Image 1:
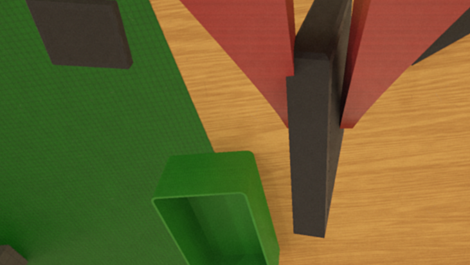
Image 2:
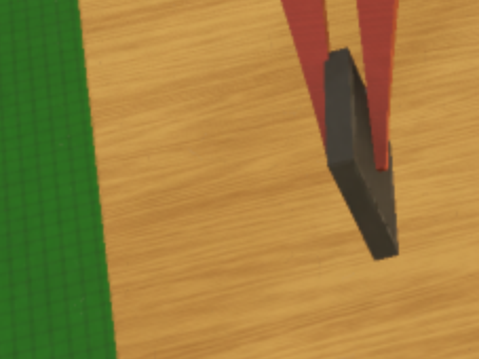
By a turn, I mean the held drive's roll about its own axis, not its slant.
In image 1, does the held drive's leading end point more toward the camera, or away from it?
away
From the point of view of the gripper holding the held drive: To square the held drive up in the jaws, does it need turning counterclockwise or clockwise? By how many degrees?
10° counterclockwise
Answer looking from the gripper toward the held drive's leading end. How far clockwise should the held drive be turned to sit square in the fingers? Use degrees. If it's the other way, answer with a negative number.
-10
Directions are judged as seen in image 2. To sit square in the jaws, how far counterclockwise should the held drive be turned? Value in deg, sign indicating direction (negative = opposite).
-10
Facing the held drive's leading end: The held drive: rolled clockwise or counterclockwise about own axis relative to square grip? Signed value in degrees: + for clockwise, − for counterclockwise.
-10
